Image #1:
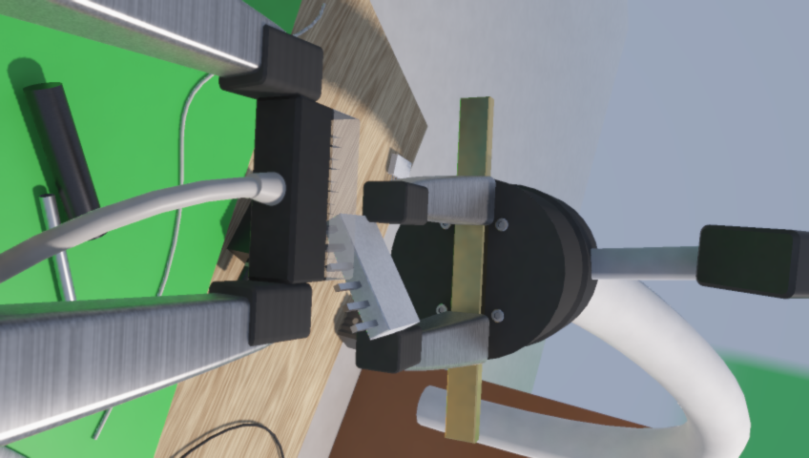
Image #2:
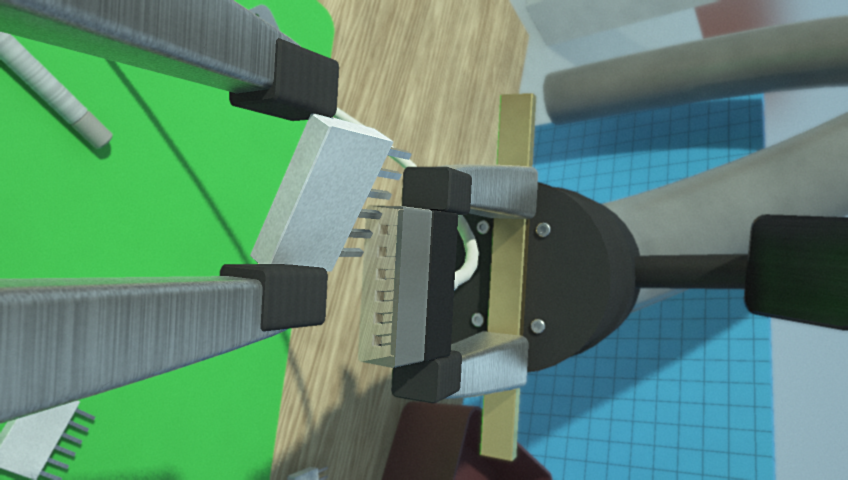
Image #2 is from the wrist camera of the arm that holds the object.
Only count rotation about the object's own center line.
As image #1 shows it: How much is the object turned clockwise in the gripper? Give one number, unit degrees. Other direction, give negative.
-29
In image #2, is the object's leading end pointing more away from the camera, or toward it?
Away
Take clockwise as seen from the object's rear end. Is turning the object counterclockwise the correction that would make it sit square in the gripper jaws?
Yes
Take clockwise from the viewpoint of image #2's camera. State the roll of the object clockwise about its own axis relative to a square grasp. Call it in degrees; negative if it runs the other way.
29
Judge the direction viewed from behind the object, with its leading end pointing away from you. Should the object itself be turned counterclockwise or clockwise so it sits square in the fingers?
Counterclockwise
